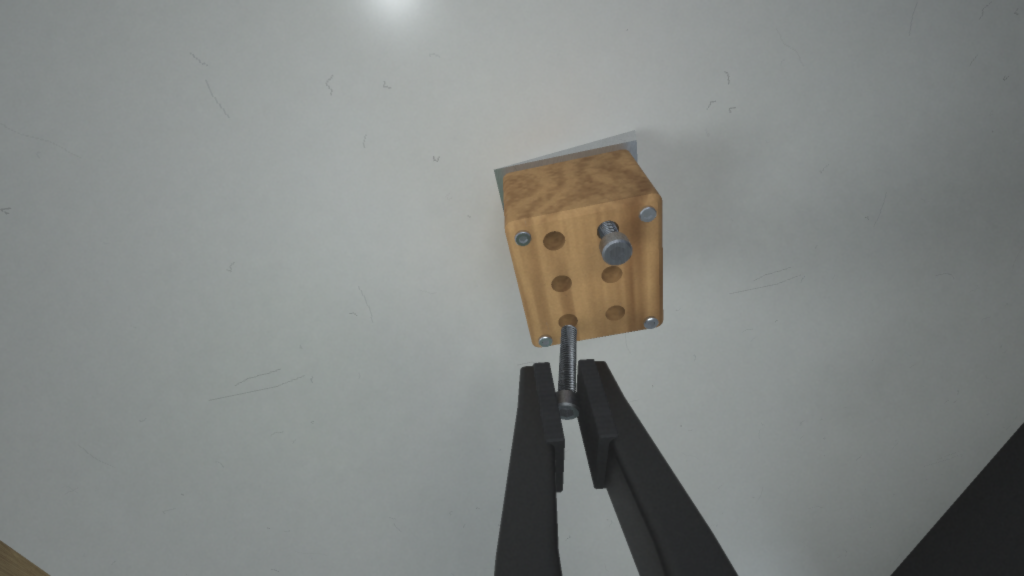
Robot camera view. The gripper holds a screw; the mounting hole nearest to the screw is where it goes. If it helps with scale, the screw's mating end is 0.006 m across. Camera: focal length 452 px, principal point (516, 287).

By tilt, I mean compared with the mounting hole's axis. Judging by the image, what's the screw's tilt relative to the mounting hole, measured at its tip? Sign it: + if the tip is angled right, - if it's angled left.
10°
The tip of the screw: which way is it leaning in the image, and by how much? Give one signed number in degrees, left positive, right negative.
-10°
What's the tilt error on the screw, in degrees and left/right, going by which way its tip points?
10° right
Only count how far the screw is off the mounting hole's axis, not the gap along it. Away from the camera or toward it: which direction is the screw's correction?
Toward the camera.
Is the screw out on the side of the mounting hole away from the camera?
Yes
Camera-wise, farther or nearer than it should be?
Farther
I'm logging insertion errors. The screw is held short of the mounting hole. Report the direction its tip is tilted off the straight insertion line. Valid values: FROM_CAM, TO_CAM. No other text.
TO_CAM
